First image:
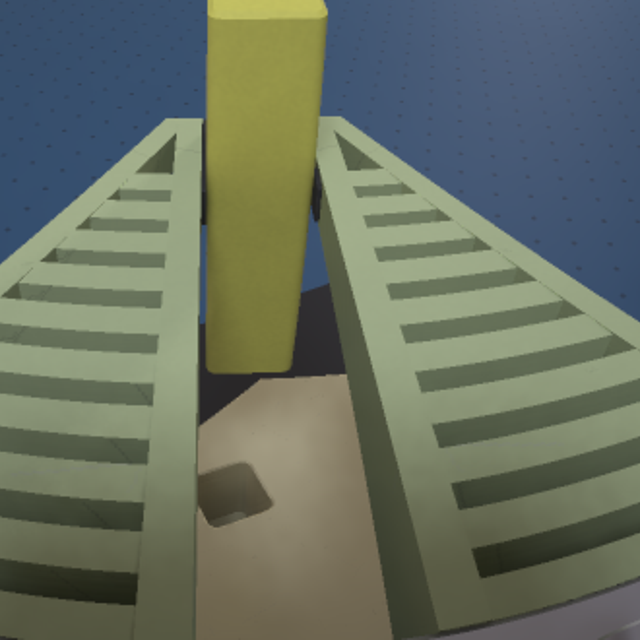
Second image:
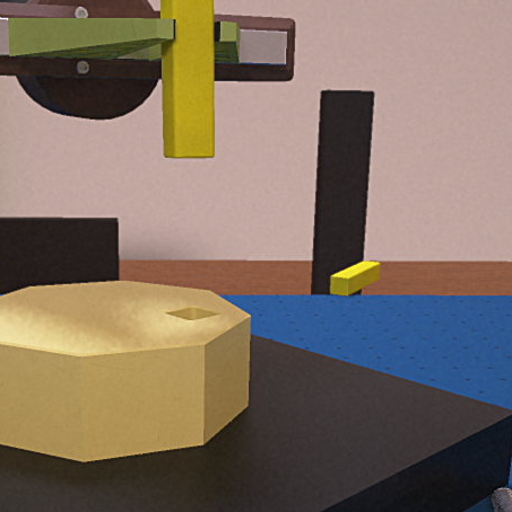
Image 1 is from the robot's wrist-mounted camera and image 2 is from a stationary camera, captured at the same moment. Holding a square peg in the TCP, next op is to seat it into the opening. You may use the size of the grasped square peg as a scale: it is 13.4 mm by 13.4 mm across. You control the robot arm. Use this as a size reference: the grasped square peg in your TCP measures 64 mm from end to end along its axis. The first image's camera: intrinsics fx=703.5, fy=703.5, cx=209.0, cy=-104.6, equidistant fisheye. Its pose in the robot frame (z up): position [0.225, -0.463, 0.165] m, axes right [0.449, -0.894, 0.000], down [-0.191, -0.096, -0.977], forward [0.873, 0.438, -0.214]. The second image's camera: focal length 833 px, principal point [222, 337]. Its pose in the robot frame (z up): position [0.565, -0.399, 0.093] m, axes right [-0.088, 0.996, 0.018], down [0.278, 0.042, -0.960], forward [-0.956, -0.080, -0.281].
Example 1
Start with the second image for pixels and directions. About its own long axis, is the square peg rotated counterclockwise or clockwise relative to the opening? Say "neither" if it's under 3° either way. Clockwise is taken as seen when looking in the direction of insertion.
Clockwise
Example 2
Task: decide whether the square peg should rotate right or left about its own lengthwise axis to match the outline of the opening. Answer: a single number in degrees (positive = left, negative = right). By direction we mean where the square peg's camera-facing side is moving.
-23
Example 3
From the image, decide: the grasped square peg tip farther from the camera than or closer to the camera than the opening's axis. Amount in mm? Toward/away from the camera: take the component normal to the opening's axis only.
Closer, 2 mm
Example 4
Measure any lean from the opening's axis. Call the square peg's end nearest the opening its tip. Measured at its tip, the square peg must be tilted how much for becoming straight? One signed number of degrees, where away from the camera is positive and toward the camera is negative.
+2°
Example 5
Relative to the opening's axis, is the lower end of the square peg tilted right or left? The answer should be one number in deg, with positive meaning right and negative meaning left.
1
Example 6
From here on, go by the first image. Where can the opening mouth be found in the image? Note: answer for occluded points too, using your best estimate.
[229, 493]
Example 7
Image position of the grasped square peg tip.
[247, 343]
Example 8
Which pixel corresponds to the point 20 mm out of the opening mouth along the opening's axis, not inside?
[231, 446]
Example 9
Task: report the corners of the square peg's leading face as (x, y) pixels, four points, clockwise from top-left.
[209, 317], [281, 316], [287, 370], [209, 372]
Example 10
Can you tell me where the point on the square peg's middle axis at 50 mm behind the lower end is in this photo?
[260, 89]
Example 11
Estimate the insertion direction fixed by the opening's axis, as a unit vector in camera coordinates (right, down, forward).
[0.00, 0.98, 0.21]
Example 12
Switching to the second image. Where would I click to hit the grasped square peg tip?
[188, 157]
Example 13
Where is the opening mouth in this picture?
[192, 312]
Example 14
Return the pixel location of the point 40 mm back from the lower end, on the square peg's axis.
[187, 23]
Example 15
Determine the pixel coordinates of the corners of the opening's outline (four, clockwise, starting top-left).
[162, 312], [193, 305], [222, 313], [190, 320]
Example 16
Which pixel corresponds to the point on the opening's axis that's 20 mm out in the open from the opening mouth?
[192, 253]
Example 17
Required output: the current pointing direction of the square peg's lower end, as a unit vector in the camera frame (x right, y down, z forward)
[0.00, 0.97, 0.24]
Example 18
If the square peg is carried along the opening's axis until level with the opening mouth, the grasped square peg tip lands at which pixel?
[187, 313]
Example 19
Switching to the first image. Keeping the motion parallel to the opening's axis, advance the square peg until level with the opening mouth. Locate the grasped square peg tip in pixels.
[239, 489]
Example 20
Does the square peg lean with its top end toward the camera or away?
toward
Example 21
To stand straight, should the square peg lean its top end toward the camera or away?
away
